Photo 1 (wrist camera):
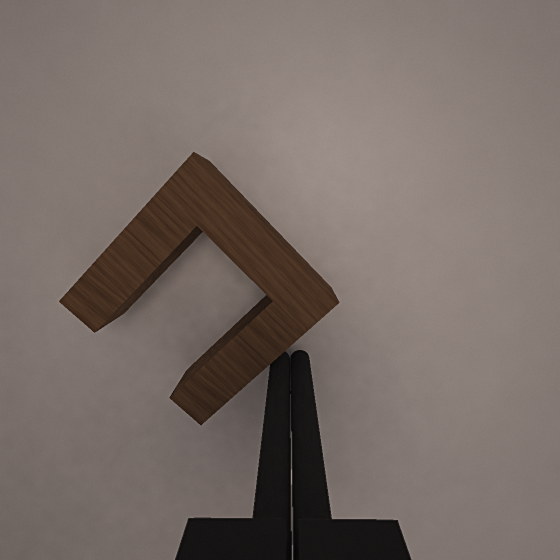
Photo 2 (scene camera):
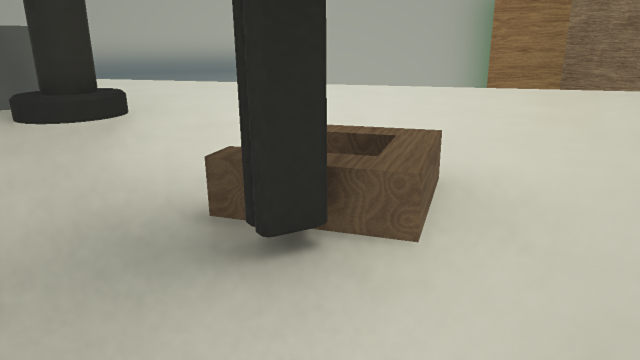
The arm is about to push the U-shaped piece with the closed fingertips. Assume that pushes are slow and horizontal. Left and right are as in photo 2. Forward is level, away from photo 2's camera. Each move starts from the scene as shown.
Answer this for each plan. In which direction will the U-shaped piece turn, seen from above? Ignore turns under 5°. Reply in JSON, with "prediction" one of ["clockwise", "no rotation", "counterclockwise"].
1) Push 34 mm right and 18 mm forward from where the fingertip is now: {"prediction": "counterclockwise"}
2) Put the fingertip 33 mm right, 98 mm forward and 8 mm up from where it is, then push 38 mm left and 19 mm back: {"prediction": "counterclockwise"}
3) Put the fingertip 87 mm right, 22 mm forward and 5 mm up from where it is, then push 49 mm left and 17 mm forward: {"prediction": "no rotation"}
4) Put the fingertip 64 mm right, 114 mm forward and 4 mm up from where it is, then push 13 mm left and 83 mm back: {"prediction": "clockwise"}
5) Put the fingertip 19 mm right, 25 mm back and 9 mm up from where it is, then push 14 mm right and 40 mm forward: {"prediction": "counterclockwise"}
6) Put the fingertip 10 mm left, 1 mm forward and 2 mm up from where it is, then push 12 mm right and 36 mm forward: {"prediction": "clockwise"}
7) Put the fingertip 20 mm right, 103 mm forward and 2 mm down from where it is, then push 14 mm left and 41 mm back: {"prediction": "counterclockwise"}
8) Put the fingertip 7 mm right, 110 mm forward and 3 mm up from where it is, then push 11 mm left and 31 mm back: {"prediction": "counterclockwise"}
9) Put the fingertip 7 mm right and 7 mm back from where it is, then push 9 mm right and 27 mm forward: {"prediction": "no rotation"}
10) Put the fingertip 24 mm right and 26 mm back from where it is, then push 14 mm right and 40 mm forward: {"prediction": "counterclockwise"}
